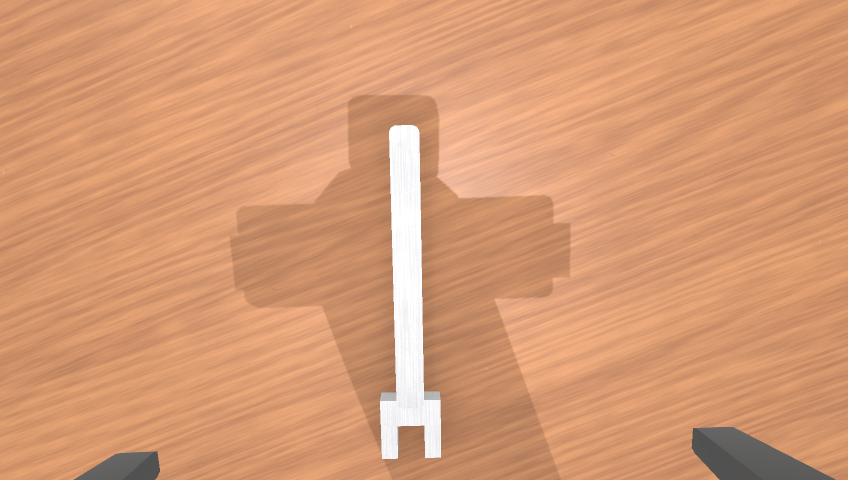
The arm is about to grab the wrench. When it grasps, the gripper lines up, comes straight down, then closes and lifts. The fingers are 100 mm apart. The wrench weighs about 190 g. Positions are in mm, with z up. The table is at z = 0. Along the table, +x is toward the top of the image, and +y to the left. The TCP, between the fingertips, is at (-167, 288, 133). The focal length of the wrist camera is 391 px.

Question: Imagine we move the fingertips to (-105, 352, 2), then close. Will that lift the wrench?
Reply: No

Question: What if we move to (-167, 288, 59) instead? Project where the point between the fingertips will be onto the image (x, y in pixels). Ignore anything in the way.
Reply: (422, 317)

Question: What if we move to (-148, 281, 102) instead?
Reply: (454, 301)

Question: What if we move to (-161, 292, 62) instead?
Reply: (412, 304)
